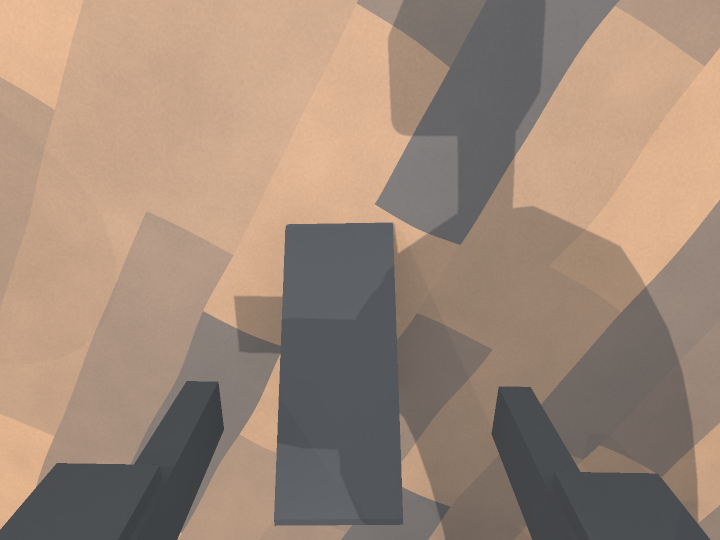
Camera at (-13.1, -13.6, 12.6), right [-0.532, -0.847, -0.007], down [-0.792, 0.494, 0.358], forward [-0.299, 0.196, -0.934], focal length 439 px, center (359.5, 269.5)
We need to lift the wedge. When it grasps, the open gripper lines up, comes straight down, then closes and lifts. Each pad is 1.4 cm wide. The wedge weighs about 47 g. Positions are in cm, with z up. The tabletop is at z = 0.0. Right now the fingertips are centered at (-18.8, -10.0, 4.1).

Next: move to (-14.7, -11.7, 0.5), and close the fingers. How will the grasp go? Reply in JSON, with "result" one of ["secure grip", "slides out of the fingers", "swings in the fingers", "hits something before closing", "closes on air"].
{"result": "closes on air"}
